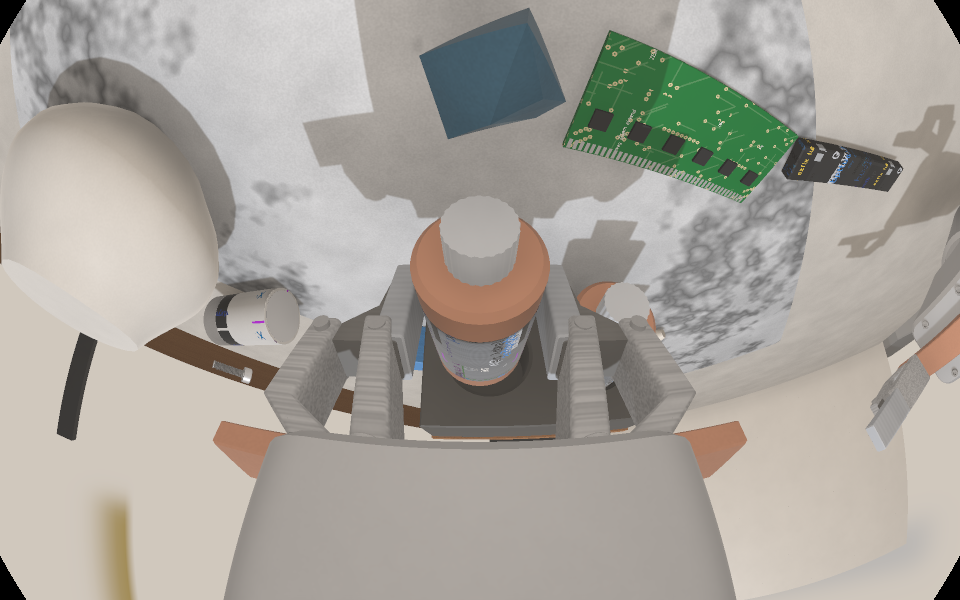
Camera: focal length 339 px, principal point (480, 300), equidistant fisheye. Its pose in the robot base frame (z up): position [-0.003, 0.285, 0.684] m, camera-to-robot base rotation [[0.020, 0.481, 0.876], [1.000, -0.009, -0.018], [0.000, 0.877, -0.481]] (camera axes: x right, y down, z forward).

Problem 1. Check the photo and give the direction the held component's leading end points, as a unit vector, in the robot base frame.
[1.00, -0.02, -0.03]
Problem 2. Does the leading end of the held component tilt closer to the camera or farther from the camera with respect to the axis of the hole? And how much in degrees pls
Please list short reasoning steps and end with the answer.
If it were straight, the held component would be seen about 21° from end-on
It's seen about 19° from end-on
Its back end leans 21 - 19 = 2° closer to the camera, so its leading end points farther from the camera
Final answer: Farther, 2°
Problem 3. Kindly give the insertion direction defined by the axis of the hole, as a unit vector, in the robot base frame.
[1.00, 0.00, 0.00]
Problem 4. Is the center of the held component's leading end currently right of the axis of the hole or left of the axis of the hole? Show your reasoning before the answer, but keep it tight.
Leading end at (479, 346), hole at (489, 353)
Gap along the axis ≈ 10.7 mm
Pushed straight in, it lands at (480, 354)
Its miss has a component of 8.9 px left
Scale that way ≈ 2.15 px/mm
Offset = 8.9 / 2.15 = 4.1 mm
Final answer: Left
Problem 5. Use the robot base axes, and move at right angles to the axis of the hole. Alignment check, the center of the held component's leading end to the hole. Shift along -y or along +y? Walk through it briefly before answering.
Move right ≈ 4.1 mm, along [0.00, 1.00, -0.01]
Move farther from the camera ≈ 0.4 mm, along [0.00, -0.01, -1.00]
y: 4.1 × 1.0 + 0.4 × -0.01 = 4.1 mm
Final answer: +y
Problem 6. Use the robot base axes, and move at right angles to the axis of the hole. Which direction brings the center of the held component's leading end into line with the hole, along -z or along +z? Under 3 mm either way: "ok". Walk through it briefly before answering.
Move right ≈ 4.1 mm, along [0.00, 1.00, -0.01]
Move farther from the camera ≈ 0.4 mm, along [0.00, -0.01, -1.00]
z: 4.1 × -0.01 + 0.4 × -1.0 = -0.4 mm
Final answer: ok
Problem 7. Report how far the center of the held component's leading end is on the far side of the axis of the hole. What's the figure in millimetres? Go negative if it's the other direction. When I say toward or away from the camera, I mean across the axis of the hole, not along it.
-0.4
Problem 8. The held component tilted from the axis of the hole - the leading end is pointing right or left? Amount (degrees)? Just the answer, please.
Left, 1°
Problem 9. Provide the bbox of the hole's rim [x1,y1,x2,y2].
[449, 317, 529, 392]
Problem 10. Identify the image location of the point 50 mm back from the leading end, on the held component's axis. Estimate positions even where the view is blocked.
(479, 292)
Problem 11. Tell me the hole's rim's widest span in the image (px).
80 px
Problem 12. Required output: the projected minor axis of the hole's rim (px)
75 px
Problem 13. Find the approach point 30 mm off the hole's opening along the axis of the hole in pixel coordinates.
(489, 327)
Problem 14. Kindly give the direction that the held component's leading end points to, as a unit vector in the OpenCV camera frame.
[0.00, 0.45, 0.89]
